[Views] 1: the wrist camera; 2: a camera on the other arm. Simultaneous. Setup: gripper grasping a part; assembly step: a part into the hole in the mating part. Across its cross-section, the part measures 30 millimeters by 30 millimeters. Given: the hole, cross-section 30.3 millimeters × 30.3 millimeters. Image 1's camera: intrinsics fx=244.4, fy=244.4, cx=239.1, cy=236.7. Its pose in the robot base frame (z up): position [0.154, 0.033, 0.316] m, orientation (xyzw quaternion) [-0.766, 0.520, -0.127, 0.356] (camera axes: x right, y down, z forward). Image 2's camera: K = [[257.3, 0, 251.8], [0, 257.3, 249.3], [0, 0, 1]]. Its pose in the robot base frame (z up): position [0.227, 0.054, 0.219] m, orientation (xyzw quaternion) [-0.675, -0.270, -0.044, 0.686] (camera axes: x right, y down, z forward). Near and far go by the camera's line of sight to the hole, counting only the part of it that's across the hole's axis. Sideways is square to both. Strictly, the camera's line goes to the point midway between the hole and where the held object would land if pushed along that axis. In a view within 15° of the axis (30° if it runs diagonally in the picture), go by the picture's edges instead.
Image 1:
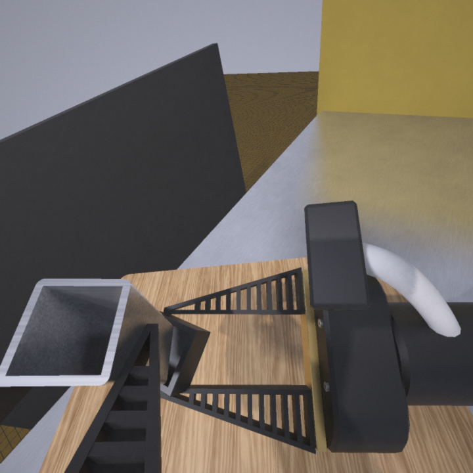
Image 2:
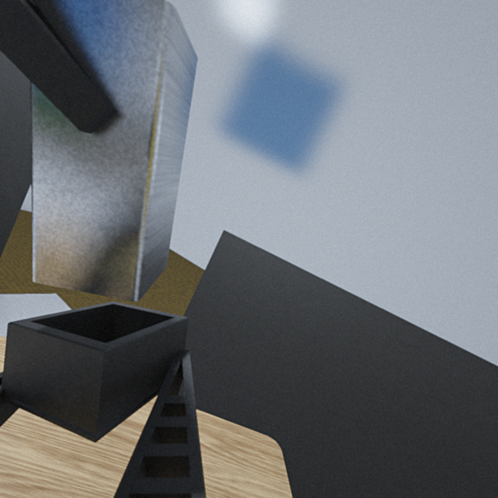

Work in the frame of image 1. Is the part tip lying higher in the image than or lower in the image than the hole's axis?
Lower

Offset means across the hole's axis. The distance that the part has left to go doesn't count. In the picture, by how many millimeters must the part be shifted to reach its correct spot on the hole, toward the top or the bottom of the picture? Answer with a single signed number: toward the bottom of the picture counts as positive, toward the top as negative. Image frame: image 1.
-1.4 mm

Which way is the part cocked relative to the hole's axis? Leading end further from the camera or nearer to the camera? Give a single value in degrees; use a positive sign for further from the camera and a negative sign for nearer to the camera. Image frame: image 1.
17

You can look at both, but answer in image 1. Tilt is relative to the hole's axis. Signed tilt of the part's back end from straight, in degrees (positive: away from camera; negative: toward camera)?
-17°

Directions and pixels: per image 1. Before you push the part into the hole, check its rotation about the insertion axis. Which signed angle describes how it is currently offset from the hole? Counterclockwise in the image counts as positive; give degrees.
+23°

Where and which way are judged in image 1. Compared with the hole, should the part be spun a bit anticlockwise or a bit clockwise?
clockwise

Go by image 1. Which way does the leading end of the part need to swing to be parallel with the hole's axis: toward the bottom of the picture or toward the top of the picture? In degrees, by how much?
Up, 6 deg

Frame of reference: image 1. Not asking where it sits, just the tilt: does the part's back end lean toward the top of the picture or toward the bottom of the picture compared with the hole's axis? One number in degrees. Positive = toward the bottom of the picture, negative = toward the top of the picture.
-6
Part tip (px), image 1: (142, 352)
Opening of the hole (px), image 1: (159, 349)
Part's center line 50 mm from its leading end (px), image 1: (102, 338)
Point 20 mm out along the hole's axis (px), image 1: (138, 349)
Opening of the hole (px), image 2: (110, 319)
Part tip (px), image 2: (110, 271)
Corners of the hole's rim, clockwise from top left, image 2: (29, 321), (113, 303), (175, 317), (105, 343)
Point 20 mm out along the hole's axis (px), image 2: (116, 260)
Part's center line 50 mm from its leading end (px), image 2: (123, 111)
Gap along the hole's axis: 15.9 mm
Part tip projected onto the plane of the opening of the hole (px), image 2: (106, 318)
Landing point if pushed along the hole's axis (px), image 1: (158, 351)

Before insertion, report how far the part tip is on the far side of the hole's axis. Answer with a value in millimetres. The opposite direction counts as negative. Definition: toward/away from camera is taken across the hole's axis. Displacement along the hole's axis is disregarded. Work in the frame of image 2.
0.8
